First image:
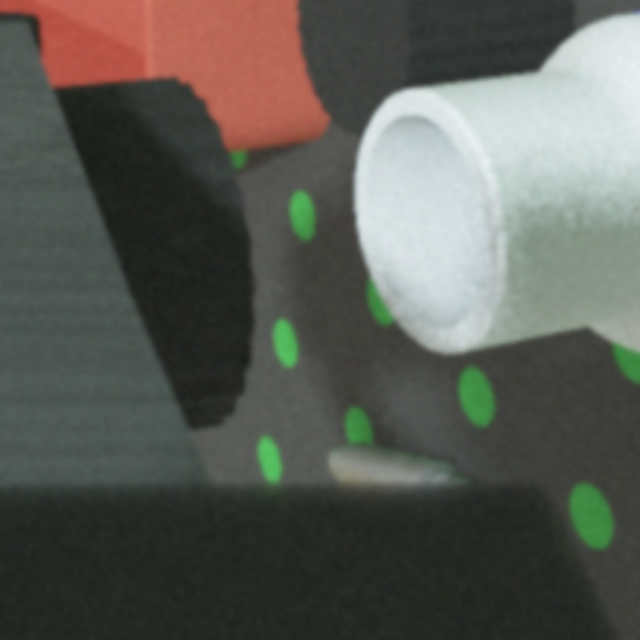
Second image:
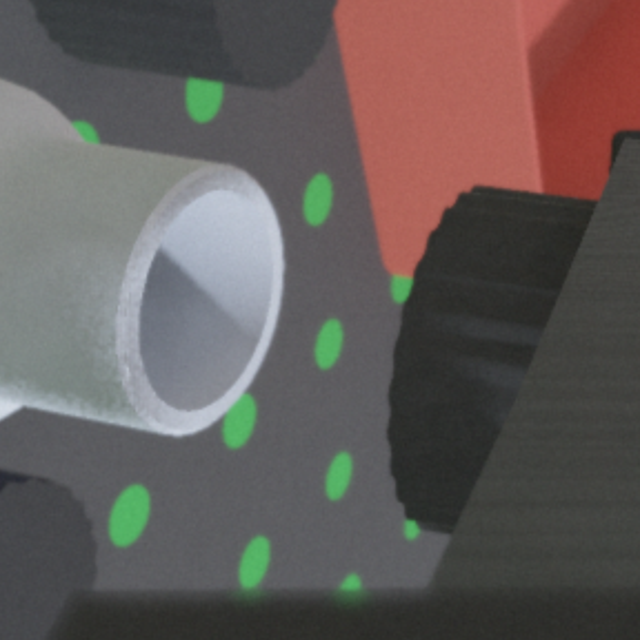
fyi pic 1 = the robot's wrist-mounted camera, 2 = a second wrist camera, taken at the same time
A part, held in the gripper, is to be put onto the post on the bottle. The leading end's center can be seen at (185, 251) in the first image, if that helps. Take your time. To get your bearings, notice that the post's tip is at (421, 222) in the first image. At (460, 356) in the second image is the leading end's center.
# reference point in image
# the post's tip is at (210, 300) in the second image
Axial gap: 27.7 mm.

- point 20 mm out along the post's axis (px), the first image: (253, 250)
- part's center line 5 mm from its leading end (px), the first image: (137, 257)
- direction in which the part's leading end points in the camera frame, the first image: [0.94, -0.10, 0.32]
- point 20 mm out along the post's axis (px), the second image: (388, 332)
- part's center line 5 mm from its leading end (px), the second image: (508, 363)
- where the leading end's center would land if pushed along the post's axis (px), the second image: (212, 311)
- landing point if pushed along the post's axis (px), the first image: (423, 211)

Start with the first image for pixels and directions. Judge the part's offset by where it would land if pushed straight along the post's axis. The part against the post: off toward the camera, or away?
toward the camera

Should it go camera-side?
No.

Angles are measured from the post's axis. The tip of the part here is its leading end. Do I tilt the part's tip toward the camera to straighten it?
No.

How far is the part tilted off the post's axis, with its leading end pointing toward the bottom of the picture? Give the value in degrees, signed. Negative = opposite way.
2

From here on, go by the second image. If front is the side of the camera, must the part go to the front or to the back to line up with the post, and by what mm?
To the front, 1 mm.
